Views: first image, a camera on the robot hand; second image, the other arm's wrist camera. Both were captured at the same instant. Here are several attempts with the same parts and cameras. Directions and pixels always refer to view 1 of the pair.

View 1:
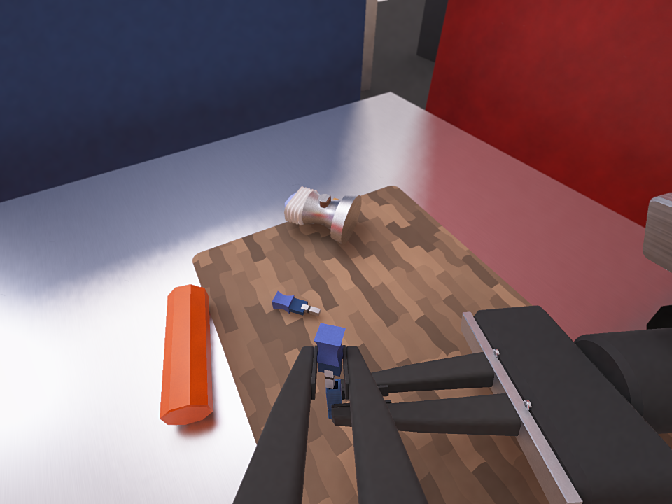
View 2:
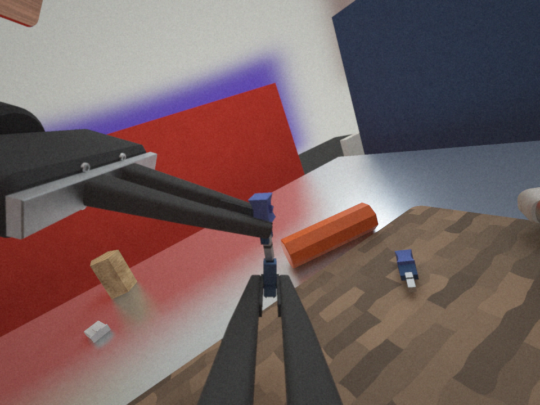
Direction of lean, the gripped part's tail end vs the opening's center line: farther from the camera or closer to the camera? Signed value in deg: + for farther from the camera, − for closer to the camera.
-8

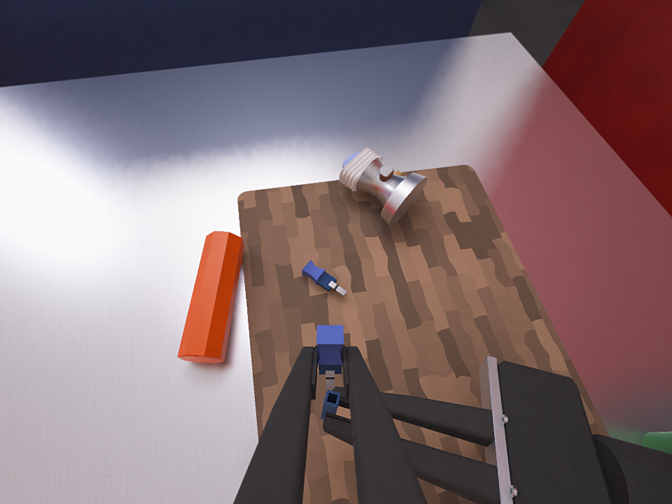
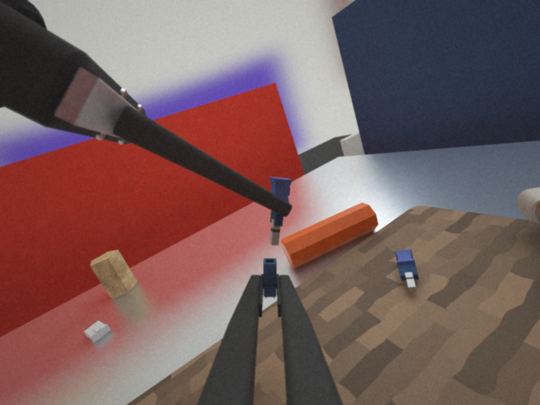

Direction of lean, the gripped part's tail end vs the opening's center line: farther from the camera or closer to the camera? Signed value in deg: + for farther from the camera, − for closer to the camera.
+6
